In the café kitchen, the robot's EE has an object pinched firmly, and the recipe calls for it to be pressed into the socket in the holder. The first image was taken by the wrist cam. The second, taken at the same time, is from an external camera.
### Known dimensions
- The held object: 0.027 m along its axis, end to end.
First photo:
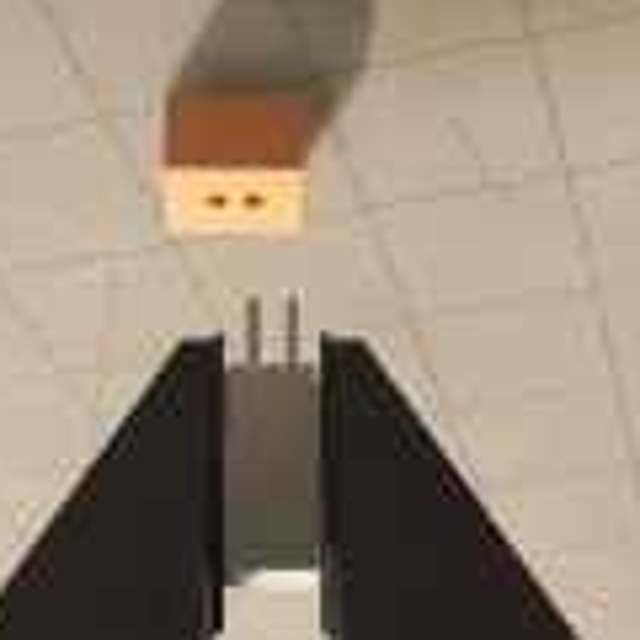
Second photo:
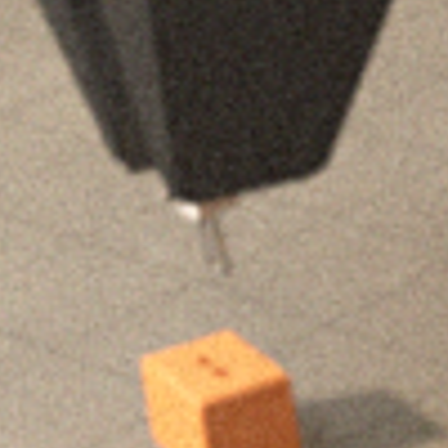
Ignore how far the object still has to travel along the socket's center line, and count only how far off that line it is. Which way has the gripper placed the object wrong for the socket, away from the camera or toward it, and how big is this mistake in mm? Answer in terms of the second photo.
Toward the camera, 3.1 mm.
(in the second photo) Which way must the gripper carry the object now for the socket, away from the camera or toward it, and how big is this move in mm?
Away from the camera, 3.1 mm.
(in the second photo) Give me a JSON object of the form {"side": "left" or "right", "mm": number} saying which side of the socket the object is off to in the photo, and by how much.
{"side": "right", "mm": 1.6}
